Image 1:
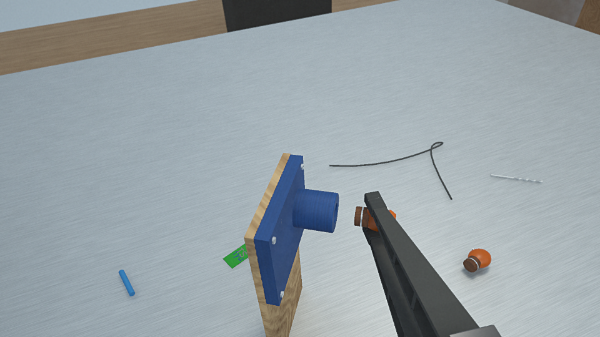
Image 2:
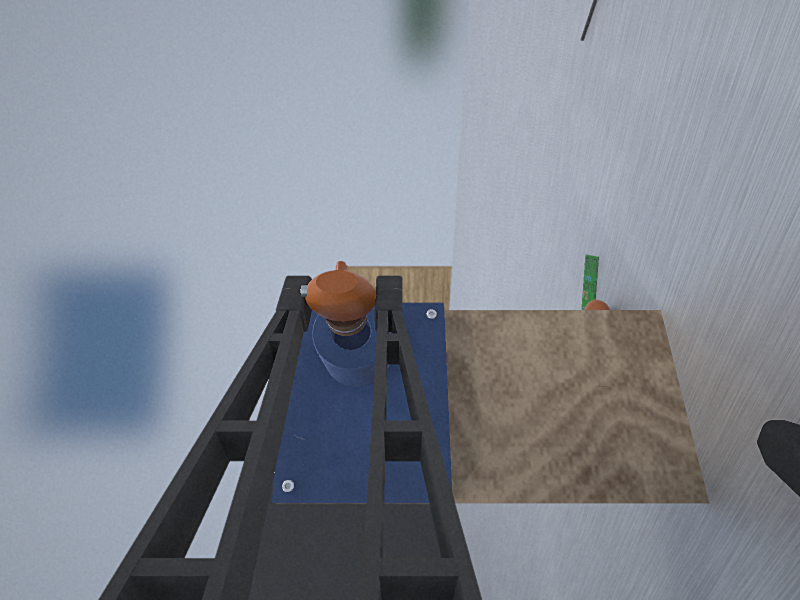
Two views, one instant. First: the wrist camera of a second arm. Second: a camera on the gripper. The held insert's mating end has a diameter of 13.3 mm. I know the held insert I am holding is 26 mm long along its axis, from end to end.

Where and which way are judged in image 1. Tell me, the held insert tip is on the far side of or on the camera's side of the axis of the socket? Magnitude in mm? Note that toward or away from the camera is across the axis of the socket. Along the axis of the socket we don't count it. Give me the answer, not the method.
0 mm
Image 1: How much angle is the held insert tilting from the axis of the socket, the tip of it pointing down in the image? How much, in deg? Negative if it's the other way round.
0
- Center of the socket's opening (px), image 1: x=335, y=213
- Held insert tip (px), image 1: x=355, y=215
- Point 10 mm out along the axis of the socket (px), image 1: x=350, y=215
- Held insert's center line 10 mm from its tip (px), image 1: x=370, y=217
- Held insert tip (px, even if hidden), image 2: x=347, y=317
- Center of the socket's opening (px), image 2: x=351, y=331
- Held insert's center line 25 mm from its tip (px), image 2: x=337, y=283
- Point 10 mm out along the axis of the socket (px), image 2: x=348, y=320
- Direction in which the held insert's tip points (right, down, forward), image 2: [0.00, 0.40, 0.92]
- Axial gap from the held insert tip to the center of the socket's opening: 13 mm
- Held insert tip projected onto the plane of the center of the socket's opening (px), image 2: x=351, y=331
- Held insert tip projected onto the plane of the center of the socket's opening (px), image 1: x=335, y=213
